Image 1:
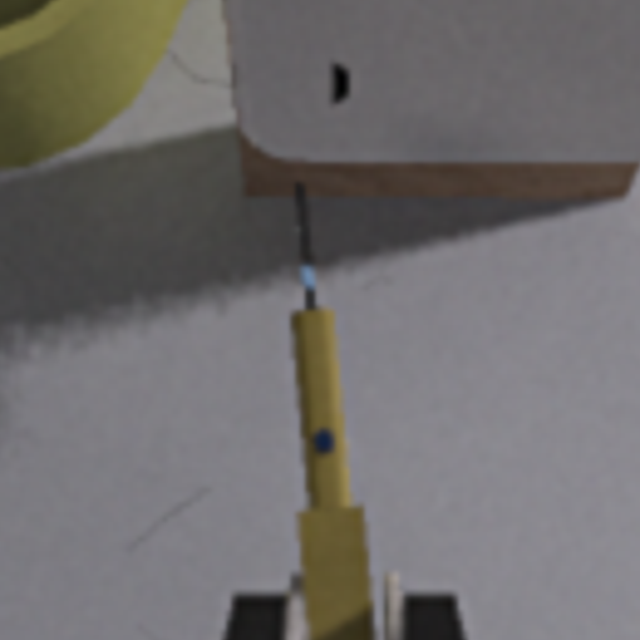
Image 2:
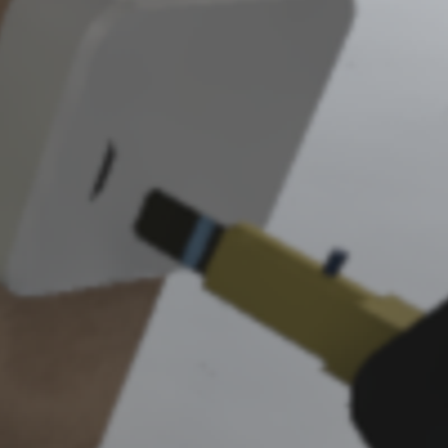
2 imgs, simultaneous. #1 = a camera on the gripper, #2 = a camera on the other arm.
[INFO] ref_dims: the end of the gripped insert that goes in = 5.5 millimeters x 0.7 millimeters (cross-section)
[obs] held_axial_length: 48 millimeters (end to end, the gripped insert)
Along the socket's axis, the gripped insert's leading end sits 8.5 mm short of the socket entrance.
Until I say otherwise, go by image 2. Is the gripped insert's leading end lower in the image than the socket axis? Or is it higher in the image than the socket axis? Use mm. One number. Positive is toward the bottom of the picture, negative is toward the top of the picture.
1.2

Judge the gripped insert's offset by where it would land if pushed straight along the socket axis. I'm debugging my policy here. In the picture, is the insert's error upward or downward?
Downward

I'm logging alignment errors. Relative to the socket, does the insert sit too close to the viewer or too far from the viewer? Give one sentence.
It sits too close to the viewer.

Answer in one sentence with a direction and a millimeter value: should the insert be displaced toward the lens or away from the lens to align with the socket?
It should be displaced 2.7 mm away from the lens.

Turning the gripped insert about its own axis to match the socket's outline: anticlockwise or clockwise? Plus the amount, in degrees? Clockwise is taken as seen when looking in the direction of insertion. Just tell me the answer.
1° clockwise

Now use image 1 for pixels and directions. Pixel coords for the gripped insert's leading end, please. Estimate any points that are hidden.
(300, 191)

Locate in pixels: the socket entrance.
(340, 84)

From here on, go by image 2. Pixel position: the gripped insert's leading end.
(141, 208)

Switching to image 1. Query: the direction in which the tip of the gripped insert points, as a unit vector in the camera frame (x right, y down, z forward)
[-0.09, -0.99, 0.08]

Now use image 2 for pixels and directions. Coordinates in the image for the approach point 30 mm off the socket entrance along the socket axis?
(342, 304)

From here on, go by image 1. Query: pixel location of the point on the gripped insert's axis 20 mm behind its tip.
(324, 455)

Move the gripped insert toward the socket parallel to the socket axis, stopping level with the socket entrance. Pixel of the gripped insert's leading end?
(300, 83)

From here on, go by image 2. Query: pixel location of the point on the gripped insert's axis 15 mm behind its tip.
(267, 280)

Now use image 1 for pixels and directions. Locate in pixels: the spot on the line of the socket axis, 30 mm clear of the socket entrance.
(340, 474)

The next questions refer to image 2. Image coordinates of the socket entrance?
(104, 171)

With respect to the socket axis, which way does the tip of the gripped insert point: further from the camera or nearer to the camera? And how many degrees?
6° nearer

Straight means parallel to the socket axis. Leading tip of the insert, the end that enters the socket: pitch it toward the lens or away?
Away

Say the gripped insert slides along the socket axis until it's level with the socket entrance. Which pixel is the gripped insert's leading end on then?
(82, 174)

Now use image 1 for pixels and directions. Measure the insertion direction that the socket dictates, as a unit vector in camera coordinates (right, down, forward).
[0.00, -0.99, 0.14]
